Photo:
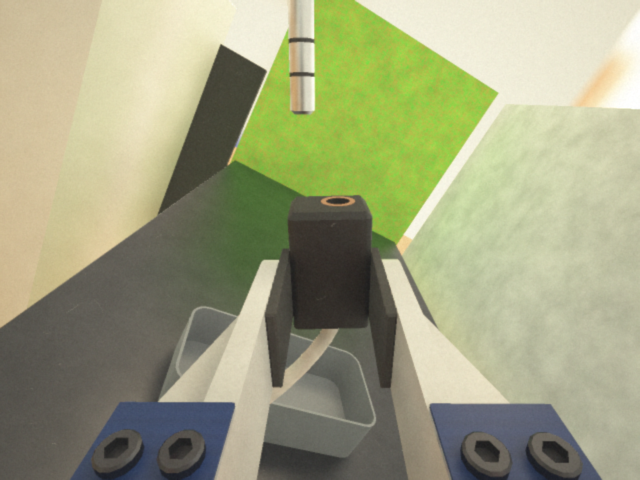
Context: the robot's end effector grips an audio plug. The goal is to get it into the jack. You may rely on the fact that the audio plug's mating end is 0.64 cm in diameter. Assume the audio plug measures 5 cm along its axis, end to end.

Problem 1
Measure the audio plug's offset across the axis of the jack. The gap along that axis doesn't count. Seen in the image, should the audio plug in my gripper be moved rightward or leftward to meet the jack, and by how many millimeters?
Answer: Rightward, 9.3 mm
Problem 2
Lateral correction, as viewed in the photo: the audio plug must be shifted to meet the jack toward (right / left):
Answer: Right
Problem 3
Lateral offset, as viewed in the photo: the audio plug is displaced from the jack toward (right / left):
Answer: Left
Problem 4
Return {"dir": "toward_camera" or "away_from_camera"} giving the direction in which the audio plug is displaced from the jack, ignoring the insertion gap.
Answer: {"dir": "away_from_camera"}
